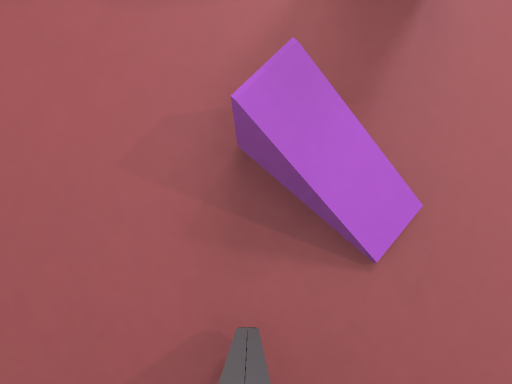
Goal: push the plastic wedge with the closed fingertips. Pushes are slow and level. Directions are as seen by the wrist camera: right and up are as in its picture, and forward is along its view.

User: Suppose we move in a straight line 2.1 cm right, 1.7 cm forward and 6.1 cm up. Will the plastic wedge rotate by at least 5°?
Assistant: No.
